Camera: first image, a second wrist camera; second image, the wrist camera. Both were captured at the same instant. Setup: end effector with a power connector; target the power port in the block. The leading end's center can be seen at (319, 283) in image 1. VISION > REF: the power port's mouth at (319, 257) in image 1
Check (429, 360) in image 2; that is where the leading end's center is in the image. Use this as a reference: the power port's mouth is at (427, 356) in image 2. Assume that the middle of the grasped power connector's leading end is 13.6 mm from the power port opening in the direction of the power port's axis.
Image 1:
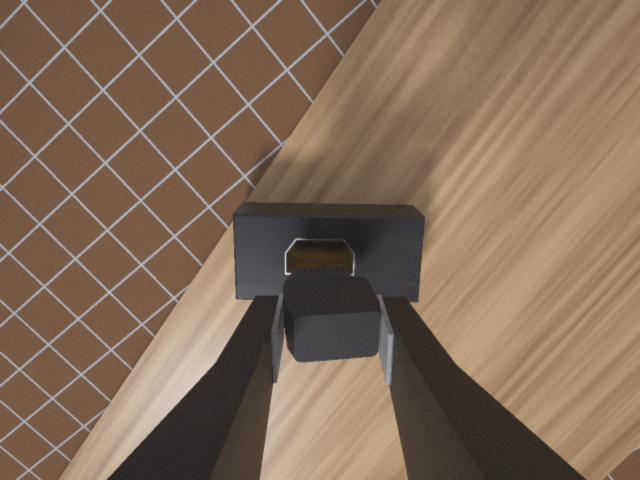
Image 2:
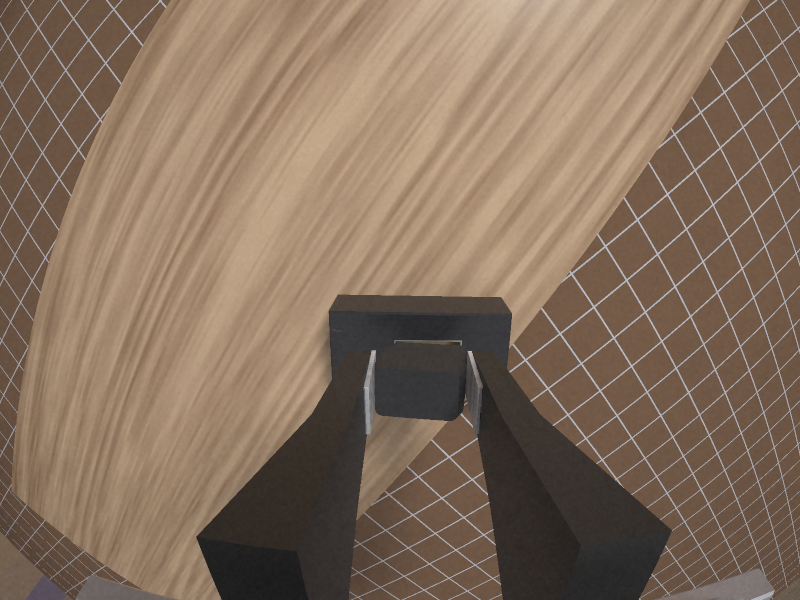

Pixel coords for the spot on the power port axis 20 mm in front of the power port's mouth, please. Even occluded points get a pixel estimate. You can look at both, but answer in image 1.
(319, 276)

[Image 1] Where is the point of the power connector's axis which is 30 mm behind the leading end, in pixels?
(335, 332)

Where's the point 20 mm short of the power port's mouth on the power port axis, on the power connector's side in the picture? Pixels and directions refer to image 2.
(429, 380)

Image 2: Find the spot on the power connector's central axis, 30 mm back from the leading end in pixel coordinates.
(417, 392)

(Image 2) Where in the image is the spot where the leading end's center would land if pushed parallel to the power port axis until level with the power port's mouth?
(428, 345)

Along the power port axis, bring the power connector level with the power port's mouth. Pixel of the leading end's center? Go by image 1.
(319, 269)

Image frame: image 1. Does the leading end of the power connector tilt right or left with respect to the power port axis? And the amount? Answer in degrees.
left, 9°

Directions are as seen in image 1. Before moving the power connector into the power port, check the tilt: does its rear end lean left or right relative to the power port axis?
right

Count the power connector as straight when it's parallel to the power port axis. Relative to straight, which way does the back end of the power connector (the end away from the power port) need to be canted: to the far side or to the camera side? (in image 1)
Camera side

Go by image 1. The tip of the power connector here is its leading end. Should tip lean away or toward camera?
away

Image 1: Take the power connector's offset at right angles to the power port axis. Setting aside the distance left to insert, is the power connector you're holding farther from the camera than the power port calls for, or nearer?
Farther

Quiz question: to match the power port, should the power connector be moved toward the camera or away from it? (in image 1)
Toward it
